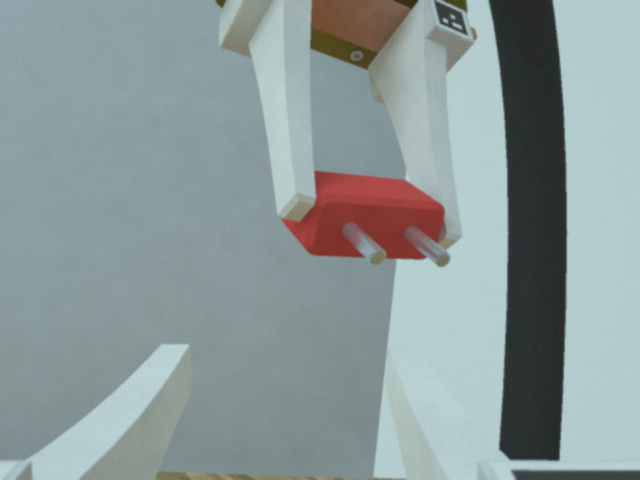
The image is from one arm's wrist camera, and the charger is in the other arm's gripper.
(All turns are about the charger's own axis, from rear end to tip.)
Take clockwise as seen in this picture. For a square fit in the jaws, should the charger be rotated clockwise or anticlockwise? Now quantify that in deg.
clockwise, 9°
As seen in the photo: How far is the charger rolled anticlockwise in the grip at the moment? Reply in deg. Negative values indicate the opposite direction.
+9
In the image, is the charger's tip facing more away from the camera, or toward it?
toward
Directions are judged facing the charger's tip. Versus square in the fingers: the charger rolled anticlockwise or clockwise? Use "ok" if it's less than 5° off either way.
anticlockwise
